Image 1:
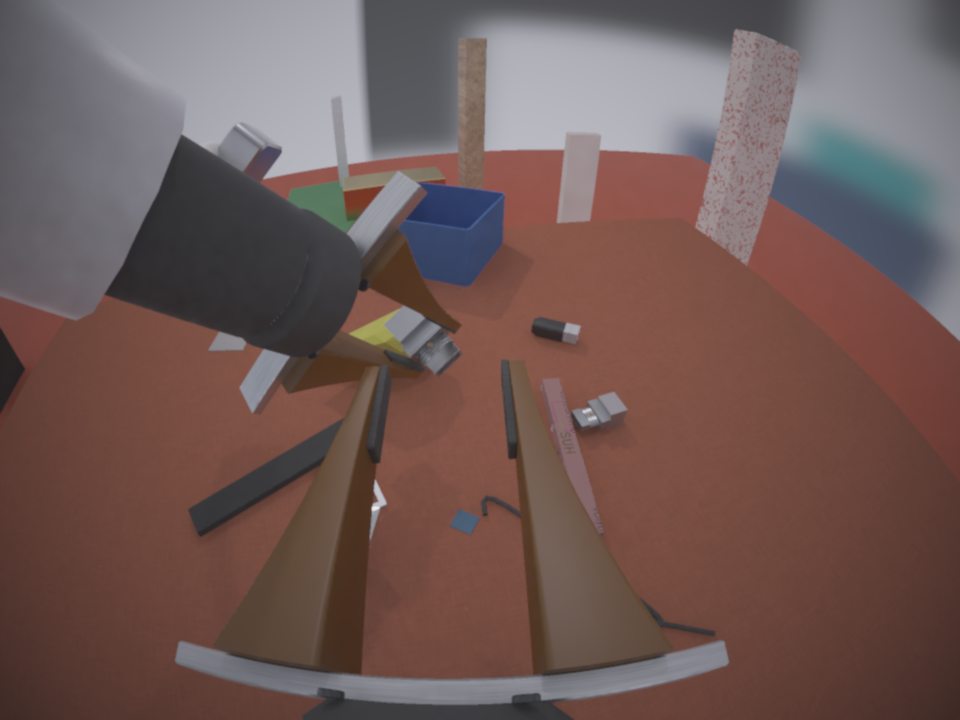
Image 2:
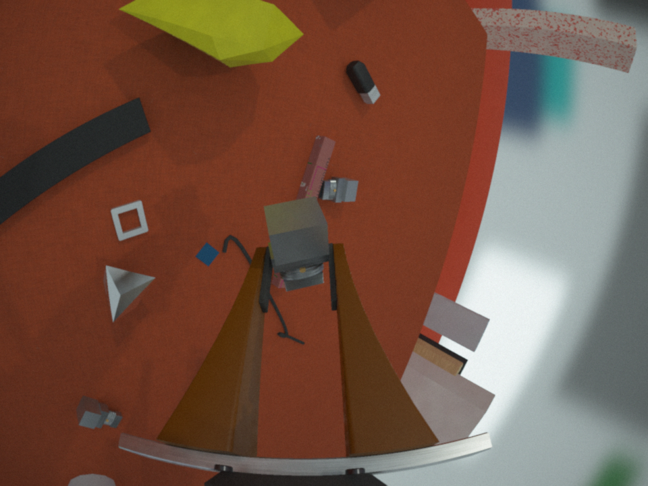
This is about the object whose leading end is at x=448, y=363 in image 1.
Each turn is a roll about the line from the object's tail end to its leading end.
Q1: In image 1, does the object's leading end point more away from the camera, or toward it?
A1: Toward
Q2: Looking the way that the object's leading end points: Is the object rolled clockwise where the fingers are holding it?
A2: No
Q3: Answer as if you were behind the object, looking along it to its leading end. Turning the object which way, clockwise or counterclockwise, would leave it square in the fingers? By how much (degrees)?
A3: Clockwise, 13°
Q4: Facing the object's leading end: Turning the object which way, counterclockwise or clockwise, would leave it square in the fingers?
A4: Counterclockwise
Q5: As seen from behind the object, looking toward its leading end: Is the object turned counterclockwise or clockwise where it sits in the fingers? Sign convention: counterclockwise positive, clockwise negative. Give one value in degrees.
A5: 13
